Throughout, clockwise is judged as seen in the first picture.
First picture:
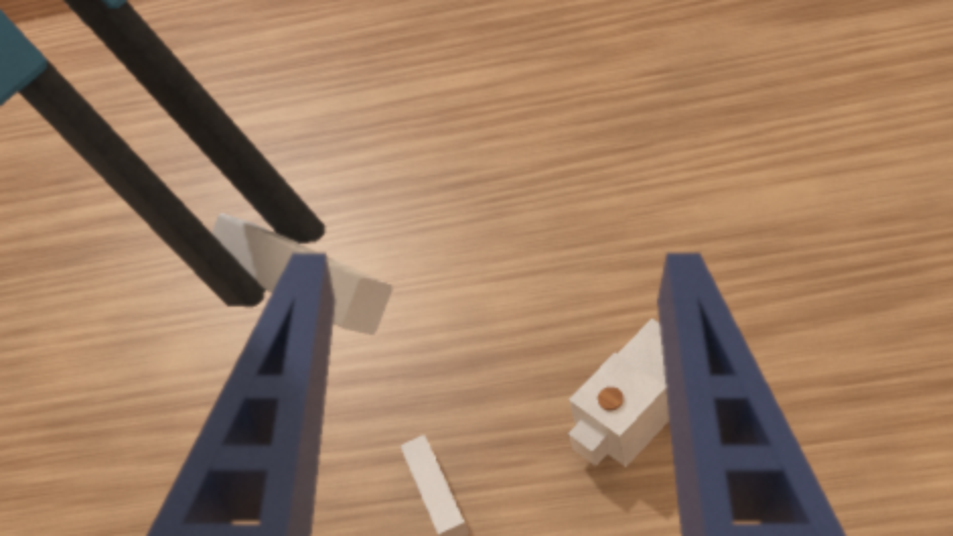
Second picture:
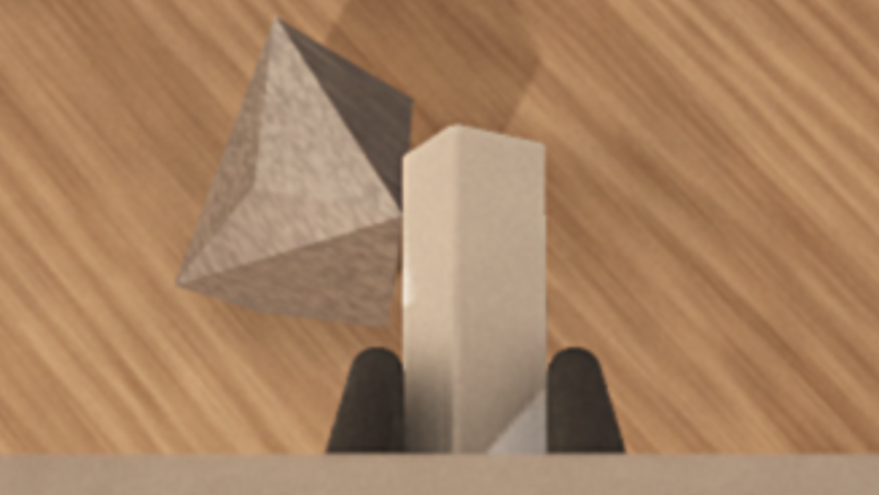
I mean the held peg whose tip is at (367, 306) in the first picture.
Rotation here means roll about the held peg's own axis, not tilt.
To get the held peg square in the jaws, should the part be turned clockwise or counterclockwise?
Clockwise
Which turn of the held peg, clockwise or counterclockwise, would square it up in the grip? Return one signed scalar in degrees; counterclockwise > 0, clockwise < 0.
-31
